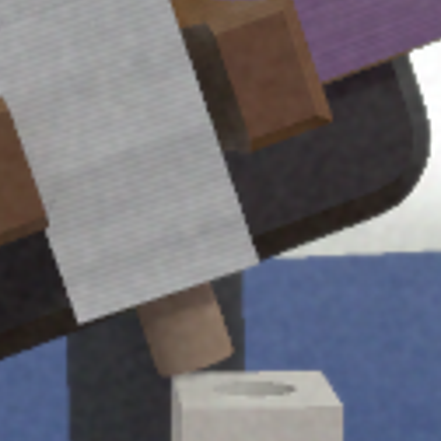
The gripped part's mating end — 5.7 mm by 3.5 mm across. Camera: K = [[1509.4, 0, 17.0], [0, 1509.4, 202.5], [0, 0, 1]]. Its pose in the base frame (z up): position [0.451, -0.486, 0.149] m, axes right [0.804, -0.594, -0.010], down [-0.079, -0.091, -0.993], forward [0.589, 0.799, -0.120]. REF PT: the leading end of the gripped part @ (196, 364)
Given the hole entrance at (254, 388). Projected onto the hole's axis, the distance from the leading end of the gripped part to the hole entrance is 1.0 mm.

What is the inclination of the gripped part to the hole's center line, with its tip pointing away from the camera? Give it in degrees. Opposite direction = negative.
-1
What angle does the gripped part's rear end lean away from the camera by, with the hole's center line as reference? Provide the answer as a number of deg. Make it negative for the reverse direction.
1
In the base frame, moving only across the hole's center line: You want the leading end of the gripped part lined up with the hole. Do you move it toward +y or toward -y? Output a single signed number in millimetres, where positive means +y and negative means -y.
-4.7
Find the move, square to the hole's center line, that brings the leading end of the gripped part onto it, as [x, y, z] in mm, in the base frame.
[1.2, -4.7, -0.1]
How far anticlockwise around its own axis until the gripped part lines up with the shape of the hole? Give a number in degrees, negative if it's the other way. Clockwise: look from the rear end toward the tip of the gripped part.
4
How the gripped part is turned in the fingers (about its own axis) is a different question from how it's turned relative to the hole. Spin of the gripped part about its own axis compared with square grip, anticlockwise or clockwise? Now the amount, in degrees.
clockwise, 13 deg
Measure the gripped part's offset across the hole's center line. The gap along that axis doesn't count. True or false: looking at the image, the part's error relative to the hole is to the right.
False
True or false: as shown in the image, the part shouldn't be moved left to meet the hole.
True
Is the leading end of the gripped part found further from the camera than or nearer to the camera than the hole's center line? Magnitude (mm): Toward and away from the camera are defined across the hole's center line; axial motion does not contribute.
further, 2.6 mm
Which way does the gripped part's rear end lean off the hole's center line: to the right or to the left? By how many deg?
left, 19 deg
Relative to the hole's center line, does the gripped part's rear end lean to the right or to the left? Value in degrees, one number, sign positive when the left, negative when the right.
19
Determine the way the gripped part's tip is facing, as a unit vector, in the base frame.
[0.26, -0.20, -0.95]
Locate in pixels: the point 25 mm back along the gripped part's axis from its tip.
(83, 41)
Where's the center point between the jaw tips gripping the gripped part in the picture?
(131, 124)
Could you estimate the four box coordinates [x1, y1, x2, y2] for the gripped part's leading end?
[160, 350, 233, 377]
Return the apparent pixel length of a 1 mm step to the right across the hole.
14.2
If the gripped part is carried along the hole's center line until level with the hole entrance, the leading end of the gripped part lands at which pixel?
(196, 377)
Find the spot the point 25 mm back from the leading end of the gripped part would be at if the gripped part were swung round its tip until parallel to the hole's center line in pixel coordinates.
(198, 21)
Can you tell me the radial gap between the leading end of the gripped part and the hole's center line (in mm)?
4.9 mm
